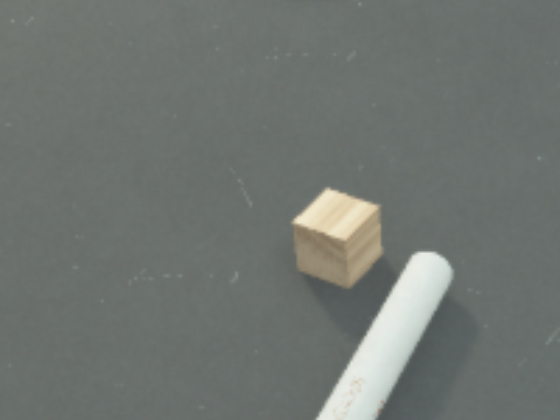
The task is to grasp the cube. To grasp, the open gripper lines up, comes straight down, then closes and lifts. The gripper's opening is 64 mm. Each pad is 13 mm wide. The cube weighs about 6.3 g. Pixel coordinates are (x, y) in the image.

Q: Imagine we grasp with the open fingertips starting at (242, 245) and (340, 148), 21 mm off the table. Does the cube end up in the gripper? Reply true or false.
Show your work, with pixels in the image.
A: Way in: clear.
Between the pads: nothing. They close 3 mm to the side of it.
Answer: false
